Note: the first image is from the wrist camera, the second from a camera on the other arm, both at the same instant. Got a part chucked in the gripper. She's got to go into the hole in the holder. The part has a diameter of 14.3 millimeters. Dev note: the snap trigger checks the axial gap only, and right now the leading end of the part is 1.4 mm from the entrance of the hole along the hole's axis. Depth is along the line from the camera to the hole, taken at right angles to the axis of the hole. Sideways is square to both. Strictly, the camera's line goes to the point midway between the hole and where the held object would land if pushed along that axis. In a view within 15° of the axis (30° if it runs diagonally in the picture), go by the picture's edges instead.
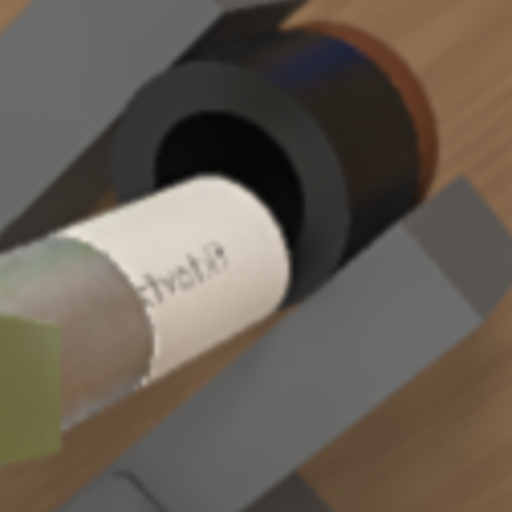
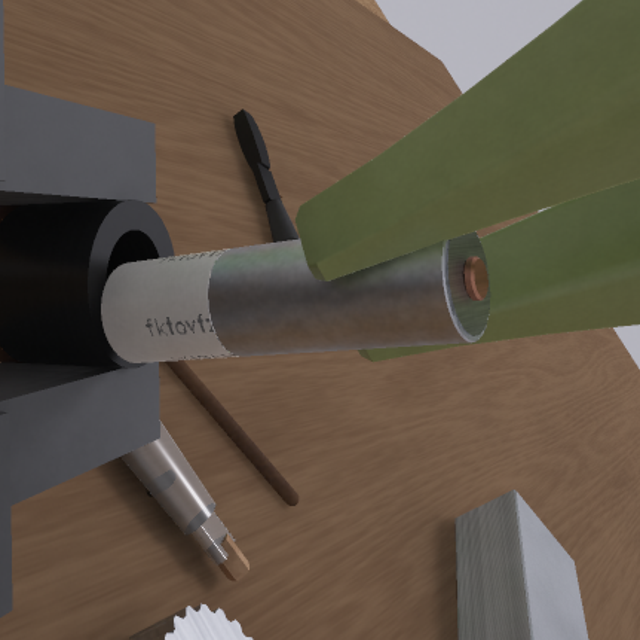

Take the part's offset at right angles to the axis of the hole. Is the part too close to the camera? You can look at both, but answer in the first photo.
No.
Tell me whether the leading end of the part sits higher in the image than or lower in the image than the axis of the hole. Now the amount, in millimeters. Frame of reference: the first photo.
Lower, 4.5 mm
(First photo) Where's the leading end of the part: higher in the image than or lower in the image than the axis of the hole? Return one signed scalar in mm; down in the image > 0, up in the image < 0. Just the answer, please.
4.5
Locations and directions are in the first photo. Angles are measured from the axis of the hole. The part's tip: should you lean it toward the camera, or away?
away
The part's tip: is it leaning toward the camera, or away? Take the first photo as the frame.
toward
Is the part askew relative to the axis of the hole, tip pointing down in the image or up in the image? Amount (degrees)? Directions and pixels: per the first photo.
Down, 4.4°
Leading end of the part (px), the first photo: (228, 249)
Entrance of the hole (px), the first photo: (228, 192)
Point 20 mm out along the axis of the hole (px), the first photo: (104, 261)
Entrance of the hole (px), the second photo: (135, 283)
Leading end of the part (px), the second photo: (132, 312)
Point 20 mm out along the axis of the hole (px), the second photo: (260, 284)
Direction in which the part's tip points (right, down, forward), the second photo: [-0.82, 0.12, 0.57]
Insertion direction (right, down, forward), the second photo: [-0.89, 0.02, 0.45]
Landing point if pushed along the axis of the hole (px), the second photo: (124, 312)
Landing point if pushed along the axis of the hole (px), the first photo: (236, 244)
